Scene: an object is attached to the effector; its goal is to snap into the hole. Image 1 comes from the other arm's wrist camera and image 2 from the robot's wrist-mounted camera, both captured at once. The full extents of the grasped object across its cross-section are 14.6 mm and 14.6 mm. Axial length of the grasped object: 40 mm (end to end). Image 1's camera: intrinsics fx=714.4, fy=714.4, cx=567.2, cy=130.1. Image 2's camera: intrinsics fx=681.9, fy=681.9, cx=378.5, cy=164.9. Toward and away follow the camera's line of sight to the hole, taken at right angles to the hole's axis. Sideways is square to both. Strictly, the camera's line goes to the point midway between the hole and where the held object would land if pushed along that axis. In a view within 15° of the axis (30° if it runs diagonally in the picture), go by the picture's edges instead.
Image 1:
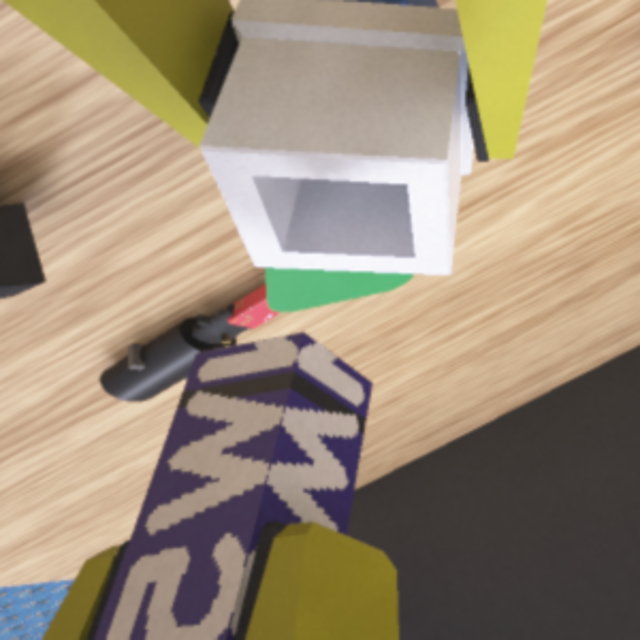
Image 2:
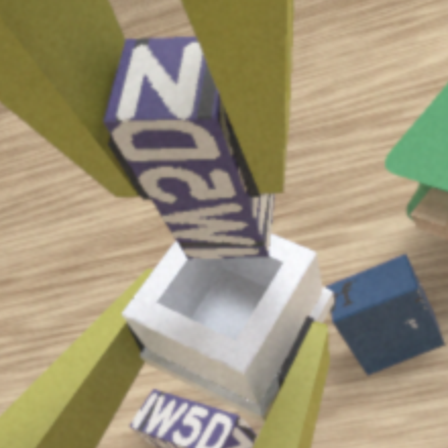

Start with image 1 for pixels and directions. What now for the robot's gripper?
Tilt the object's tail end 3 deg to the far side, pivoting on its tip. Turn it 26 deg clockwise, as seen from its tail end. Shift the object 2.1 mm right and 5.6 mm to the near side. Then push it straight in.
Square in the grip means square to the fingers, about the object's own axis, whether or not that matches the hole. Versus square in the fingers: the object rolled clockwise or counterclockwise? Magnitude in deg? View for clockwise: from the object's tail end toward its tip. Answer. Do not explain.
0 deg
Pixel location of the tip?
[288, 366]
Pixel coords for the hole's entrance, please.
[340, 220]
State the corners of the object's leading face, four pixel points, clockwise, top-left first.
[196, 351], [304, 330], [373, 381], [274, 398]
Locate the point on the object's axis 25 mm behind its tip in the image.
[223, 615]
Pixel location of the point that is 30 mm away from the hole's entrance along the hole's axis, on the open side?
[286, 465]
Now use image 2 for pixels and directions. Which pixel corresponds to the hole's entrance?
[221, 281]
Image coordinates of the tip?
[232, 222]
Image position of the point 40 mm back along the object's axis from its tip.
[169, 77]
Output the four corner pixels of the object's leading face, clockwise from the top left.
[198, 189], [275, 187], [269, 257], [187, 259]
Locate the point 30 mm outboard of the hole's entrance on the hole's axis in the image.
[185, 198]
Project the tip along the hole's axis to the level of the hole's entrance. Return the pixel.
[249, 268]
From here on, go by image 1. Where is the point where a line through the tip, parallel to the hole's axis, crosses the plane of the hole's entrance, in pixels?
[319, 238]
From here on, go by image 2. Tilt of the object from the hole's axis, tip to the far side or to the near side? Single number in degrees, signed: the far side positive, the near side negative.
2
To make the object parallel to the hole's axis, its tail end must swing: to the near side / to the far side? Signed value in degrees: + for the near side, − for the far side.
-2
